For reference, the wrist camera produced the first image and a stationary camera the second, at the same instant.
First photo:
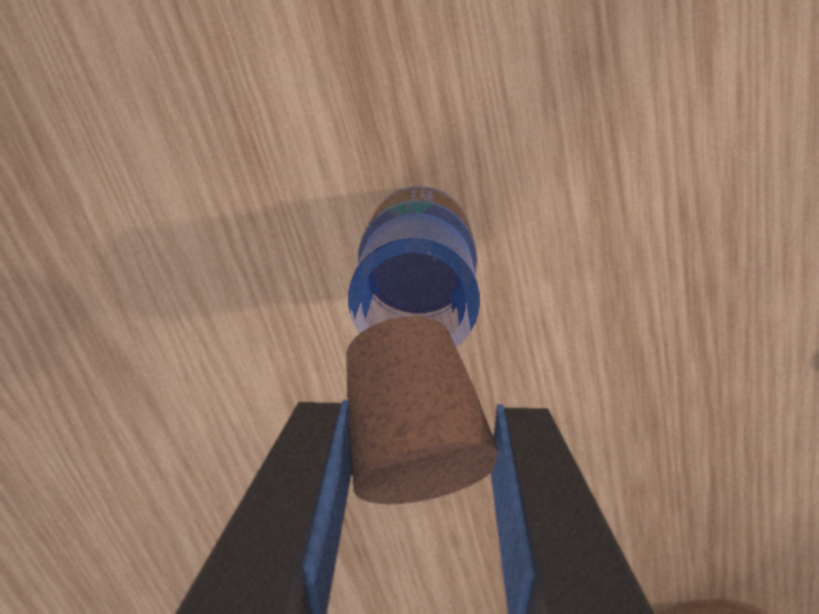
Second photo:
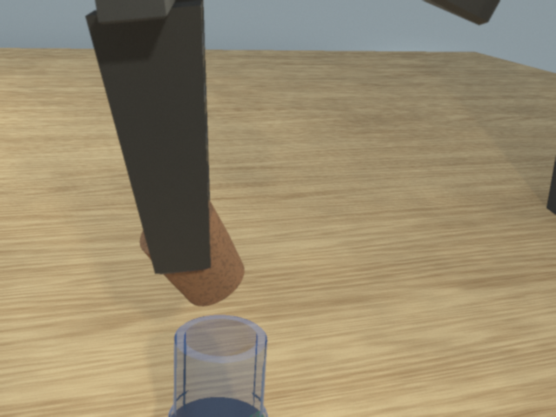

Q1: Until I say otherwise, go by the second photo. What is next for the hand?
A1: Tilt the gripped plug's back end 29° right and 17° away from the camera, pivoting on its leading end. Shift the gripped plug 2.2 mm right and 2.0 mm towards the camera. Then guide it straight in.
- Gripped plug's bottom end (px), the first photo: (399,349)
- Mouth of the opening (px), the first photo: (413,303)
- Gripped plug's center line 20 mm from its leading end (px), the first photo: (423,453)
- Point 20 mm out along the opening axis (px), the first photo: (409,345)
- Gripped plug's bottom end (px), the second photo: (215,281)
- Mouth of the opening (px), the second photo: (221,336)
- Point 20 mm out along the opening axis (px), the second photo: (223,276)
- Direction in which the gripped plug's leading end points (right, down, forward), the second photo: [0.41, 0.72, 0.56]
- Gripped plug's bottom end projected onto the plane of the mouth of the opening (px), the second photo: (213,333)
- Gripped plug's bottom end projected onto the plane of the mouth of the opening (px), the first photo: (403,312)

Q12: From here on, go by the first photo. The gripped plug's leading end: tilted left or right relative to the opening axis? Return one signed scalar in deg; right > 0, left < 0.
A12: -16
